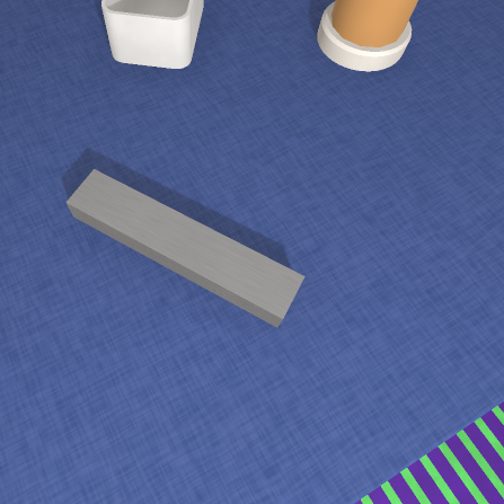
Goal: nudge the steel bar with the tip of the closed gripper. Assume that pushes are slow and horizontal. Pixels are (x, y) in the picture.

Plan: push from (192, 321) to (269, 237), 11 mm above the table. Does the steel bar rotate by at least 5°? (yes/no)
yes
